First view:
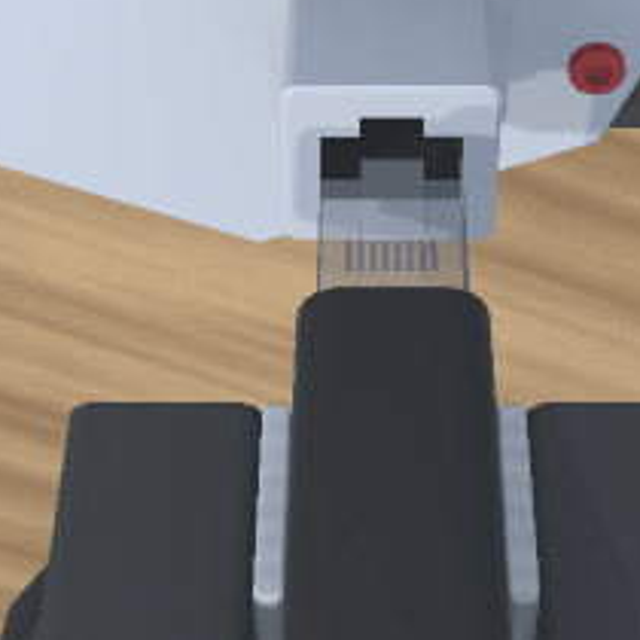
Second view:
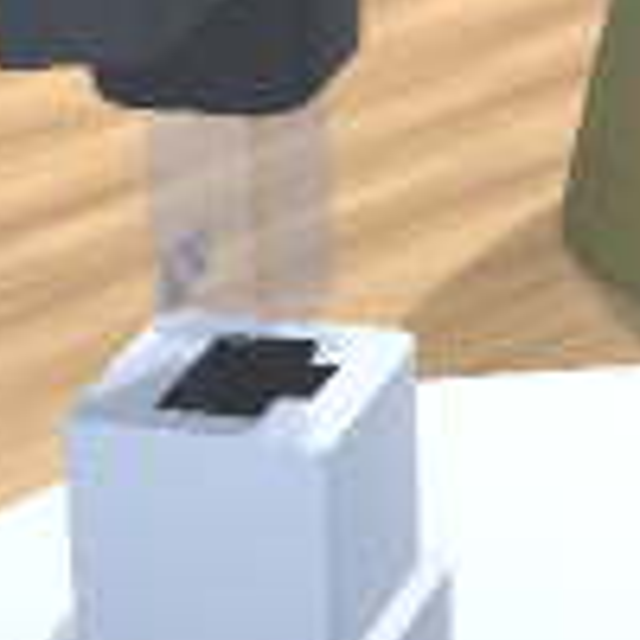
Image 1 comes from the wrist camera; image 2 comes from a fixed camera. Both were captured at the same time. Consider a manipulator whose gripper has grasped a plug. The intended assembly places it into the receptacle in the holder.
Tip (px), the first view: [391, 207]
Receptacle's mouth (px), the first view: [391, 168]
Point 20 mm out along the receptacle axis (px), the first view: [393, 349]
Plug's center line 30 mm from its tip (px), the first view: [394, 512]
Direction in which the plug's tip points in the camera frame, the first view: [0.00, -0.59, 0.81]
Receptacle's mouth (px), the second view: [239, 374]
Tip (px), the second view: [238, 303]
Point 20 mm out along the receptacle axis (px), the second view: [226, 70]
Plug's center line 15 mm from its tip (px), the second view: [228, 73]
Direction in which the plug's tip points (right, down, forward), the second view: [0.10, 0.86, 0.51]
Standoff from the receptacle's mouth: 5 mm
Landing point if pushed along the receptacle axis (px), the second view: [241, 374]
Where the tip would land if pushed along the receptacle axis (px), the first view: [391, 167]
